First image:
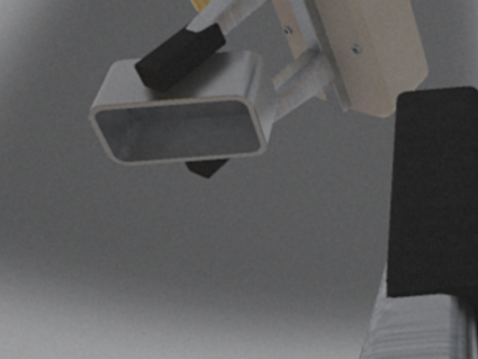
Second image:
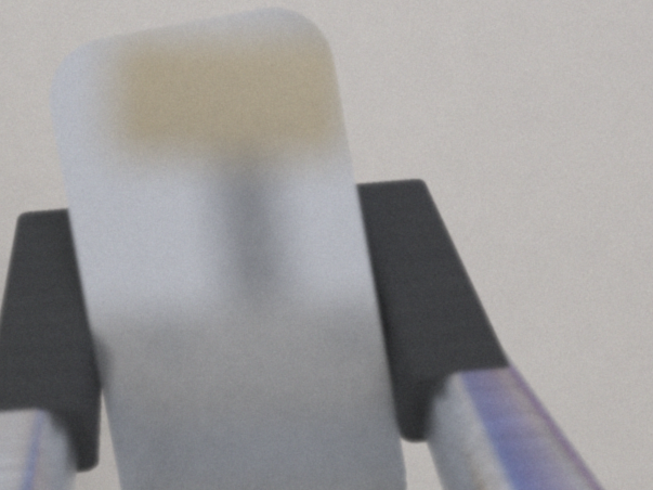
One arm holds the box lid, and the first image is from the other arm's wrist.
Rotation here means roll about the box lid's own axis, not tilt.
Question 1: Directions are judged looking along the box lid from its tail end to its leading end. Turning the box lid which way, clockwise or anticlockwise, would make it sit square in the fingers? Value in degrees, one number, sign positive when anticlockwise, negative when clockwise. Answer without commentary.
-6
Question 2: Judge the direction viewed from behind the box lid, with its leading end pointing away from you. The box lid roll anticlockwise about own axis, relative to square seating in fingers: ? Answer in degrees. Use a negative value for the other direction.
6
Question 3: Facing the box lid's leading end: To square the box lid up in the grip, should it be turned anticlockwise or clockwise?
anticlockwise
